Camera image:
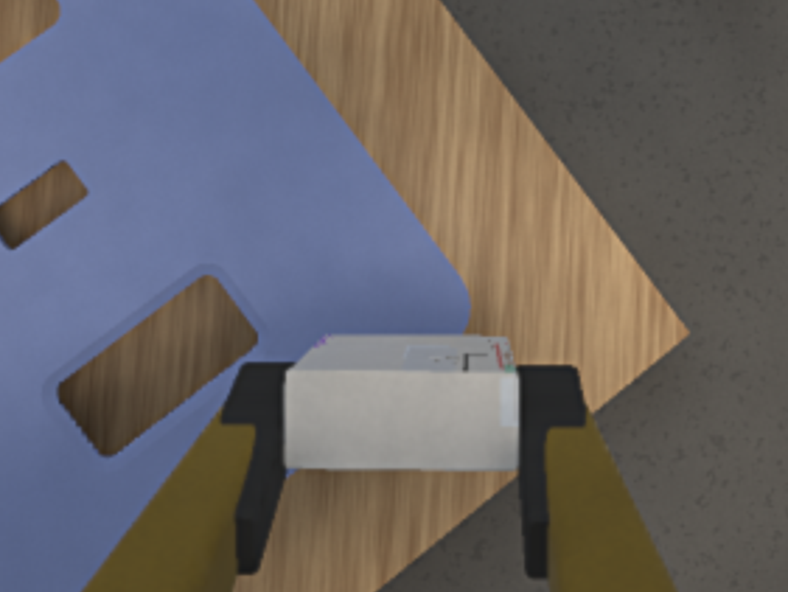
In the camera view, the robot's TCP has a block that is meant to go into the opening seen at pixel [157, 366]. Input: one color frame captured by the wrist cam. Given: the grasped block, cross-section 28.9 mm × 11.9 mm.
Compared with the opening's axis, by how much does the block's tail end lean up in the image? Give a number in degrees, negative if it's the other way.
1
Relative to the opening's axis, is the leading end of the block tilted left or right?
Right
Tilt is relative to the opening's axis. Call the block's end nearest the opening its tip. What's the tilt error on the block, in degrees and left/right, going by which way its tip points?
8° right
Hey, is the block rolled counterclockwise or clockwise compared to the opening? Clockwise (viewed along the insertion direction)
Clockwise
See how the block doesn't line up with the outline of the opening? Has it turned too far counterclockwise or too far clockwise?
clockwise
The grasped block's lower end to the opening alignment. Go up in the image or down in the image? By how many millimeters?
Down, 1 mm
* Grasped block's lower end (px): [414, 374]
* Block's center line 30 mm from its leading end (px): [404, 410]
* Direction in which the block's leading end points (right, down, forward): [0.03, 0.12, 0.99]
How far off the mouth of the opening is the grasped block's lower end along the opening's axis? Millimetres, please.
Can't tell exactly when looking along the axis: about 3 to 24 mm. A look from the side would settle it.
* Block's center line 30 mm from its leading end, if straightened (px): [435, 415]
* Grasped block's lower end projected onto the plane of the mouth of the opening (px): [406, 358]
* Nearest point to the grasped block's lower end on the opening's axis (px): [144, 383]
